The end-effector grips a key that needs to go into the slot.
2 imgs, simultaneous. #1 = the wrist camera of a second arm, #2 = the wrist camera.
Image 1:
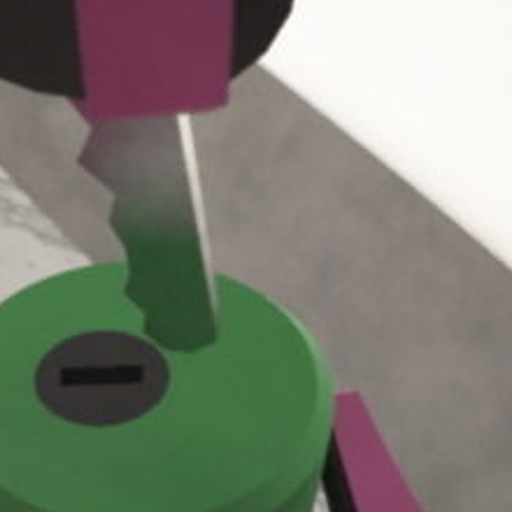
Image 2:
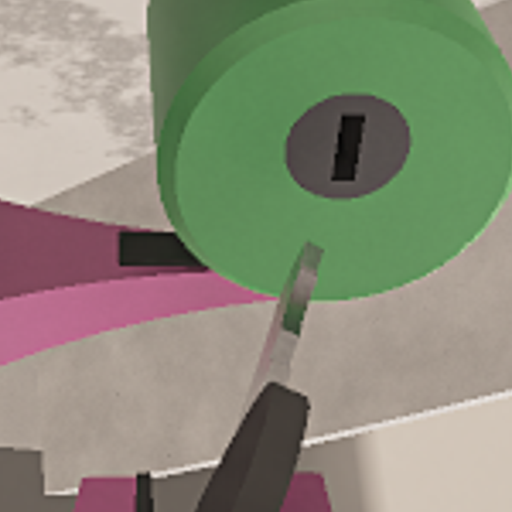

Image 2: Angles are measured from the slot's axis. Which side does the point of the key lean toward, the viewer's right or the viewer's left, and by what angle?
The viewer's right, 14°
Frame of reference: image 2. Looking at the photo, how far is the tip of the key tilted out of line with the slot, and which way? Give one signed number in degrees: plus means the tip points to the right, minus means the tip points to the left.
14°
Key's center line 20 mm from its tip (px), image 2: [276, 361]
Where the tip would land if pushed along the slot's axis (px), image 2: [298, 203]
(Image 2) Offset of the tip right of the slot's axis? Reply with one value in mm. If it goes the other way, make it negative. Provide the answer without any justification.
-6.7
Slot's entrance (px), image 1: [101, 375]
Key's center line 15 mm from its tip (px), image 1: [155, 246]
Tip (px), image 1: [179, 342]
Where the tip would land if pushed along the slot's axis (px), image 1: [179, 405]
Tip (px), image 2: [309, 252]
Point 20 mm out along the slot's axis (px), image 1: [88, 209]
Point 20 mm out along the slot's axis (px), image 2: [385, 270]
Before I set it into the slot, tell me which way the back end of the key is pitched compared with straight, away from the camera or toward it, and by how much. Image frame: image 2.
Toward the camera by 14°
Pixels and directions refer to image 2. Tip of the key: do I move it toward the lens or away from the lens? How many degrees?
Toward the lens, 14°
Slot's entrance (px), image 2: [348, 147]
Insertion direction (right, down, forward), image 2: [-0.07, -0.58, 0.81]
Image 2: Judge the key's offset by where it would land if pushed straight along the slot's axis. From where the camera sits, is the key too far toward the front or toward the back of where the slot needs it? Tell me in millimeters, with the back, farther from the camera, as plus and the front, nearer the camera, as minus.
+5.6 mm
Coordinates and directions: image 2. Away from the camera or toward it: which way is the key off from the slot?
away
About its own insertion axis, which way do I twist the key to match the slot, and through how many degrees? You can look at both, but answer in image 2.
Counterclockwise, through 17 degrees.
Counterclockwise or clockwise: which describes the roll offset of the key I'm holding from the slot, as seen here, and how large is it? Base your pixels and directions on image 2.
Clockwise, 17°.
